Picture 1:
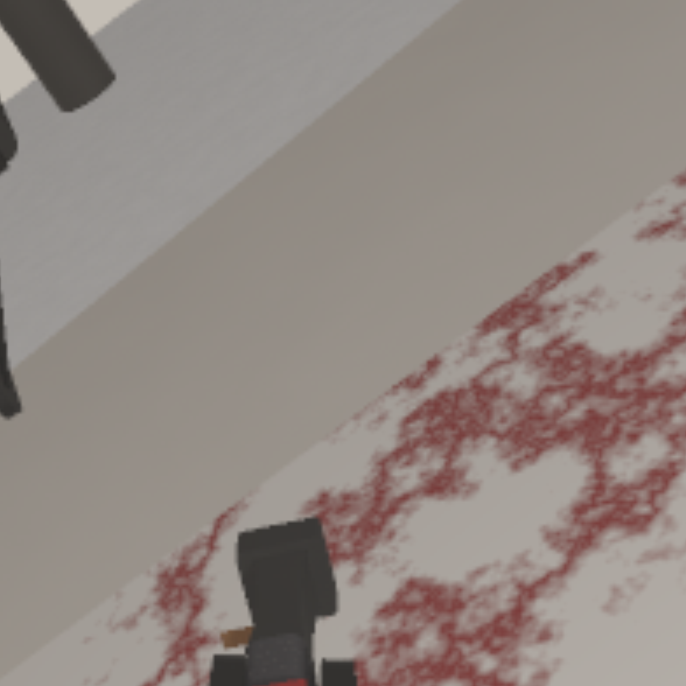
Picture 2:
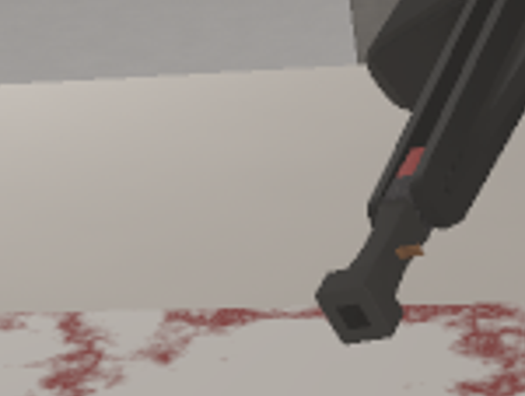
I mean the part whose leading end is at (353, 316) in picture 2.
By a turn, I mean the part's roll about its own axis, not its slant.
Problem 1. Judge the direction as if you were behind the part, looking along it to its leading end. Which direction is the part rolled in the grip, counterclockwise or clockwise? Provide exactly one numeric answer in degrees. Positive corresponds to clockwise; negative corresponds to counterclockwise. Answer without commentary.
-15
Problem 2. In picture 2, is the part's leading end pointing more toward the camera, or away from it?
Toward
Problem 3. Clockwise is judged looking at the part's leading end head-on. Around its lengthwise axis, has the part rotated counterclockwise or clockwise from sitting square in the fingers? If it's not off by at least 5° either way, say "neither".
Clockwise
